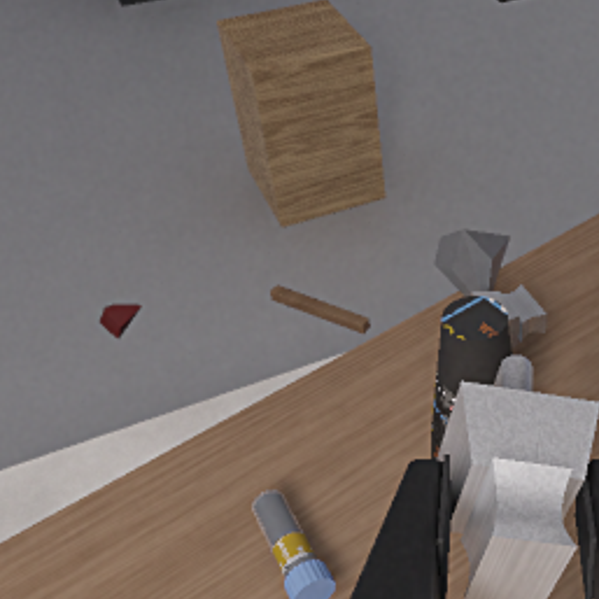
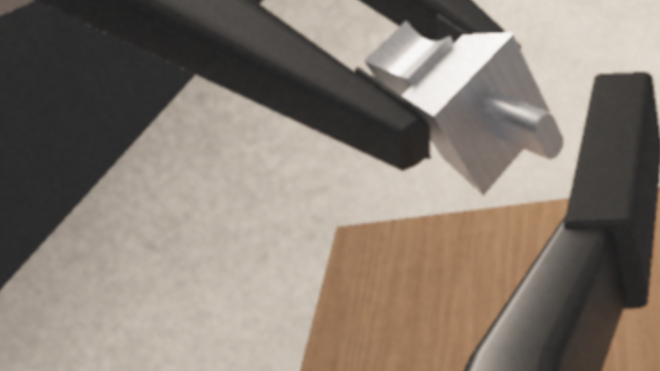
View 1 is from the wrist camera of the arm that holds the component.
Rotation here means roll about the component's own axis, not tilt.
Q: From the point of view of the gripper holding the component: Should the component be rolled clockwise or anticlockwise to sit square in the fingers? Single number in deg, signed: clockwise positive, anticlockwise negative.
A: -13
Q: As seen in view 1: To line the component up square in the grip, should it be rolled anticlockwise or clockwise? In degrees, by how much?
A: 13° anticlockwise
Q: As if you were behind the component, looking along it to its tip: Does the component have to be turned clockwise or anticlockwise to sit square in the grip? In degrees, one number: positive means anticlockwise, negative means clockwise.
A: 13
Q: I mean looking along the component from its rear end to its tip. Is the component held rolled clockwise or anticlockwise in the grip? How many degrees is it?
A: 13° clockwise
